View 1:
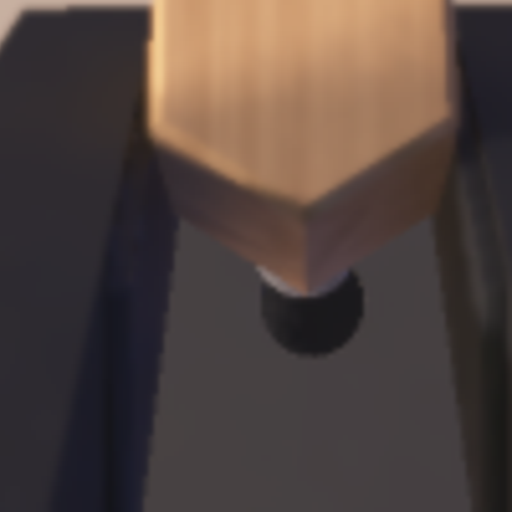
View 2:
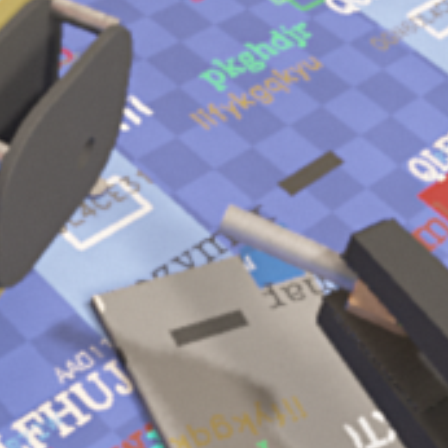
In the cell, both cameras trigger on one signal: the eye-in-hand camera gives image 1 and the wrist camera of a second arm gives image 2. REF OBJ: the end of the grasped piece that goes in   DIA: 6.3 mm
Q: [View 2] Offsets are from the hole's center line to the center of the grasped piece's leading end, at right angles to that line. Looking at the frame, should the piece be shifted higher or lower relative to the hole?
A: Higher
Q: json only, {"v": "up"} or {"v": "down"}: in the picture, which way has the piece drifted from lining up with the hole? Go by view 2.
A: {"v": "down"}
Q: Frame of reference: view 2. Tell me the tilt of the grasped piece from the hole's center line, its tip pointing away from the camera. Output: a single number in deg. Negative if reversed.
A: -2
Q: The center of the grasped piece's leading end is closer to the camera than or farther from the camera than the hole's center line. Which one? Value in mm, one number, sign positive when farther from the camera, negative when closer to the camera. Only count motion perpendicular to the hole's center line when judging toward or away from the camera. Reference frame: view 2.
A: -0.2
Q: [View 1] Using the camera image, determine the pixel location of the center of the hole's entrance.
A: [312, 299]
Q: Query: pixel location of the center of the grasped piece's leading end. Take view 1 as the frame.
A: [305, 239]
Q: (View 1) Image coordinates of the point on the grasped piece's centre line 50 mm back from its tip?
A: [304, 35]
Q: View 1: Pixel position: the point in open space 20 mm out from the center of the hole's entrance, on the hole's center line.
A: [304, 259]
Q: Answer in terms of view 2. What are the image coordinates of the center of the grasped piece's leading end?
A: [224, 218]
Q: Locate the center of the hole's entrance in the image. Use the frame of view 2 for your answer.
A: [85, 153]
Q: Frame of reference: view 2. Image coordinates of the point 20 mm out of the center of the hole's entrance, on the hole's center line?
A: [170, 190]
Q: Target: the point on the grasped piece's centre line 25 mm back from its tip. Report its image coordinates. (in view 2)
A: [335, 268]
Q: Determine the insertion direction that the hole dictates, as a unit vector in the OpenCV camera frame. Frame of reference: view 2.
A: [-0.87, -0.39, 0.31]
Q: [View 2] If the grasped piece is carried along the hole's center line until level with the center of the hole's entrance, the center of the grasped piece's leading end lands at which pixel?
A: [84, 156]
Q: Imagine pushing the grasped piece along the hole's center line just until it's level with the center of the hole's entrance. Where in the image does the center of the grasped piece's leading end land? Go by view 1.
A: [317, 309]
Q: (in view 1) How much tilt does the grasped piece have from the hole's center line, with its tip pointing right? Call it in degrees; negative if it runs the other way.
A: -1
